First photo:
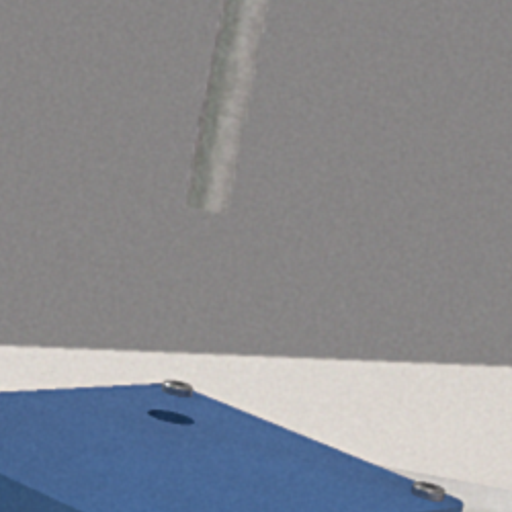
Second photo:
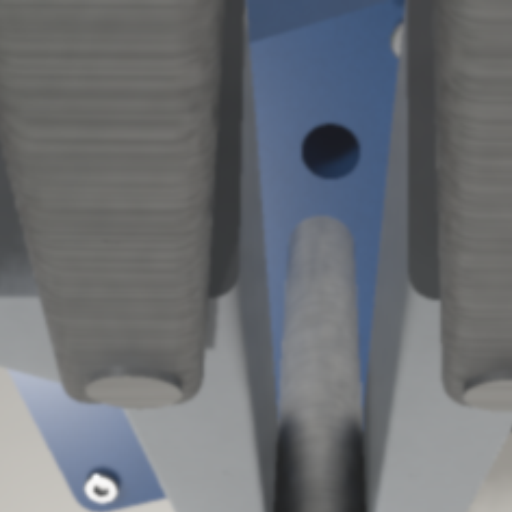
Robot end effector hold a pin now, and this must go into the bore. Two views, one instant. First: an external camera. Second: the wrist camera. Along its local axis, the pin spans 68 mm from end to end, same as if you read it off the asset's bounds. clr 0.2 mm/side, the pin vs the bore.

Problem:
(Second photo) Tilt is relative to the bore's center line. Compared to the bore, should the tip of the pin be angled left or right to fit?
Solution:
Right.
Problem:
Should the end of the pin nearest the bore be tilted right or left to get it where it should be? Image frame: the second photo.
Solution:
right
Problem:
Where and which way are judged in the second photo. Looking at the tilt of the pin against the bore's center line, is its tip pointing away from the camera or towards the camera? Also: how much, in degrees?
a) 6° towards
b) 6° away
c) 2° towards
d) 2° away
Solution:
b
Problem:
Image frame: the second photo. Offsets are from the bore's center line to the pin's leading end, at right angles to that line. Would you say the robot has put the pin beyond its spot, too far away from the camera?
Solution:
No
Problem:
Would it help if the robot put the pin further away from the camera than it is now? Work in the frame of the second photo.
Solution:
Yes
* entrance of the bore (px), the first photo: [171, 417]
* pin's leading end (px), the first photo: [205, 209]
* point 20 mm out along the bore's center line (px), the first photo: [196, 301]
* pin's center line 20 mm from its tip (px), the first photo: [228, 90]
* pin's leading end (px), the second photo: [321, 248]
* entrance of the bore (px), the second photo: [330, 151]
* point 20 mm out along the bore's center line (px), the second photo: [324, 219]
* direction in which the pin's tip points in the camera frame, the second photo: [0.00, -0.56, 0.83]
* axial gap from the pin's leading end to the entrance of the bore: 34.9 mm
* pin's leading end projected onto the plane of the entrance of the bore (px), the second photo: [332, 125]
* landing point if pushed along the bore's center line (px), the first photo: [161, 410]
